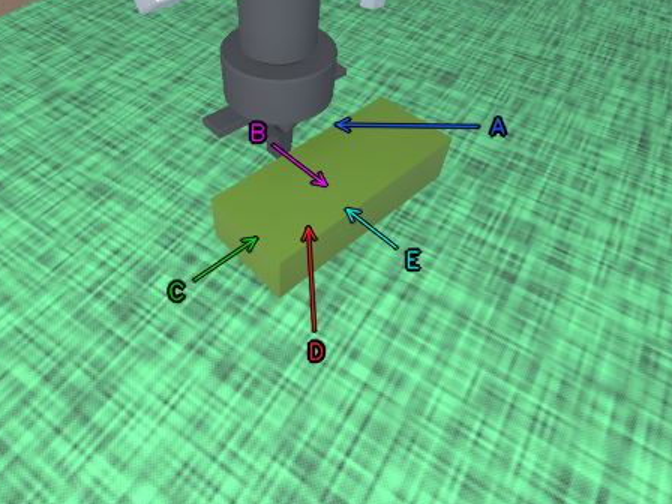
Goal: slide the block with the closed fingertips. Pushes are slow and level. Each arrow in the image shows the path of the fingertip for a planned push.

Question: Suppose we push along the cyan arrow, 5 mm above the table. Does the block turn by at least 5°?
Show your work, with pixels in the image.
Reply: The push goes from (396, 247) to (346, 209).
In the image, it goes mostly left.
The center of mass is at (336, 186). Projected to the push's height, it's at (334, 199).
The push's line passes through the center of mass.
Pushing left, through the center of mass, slides it with almost no turn.
Answer: No.
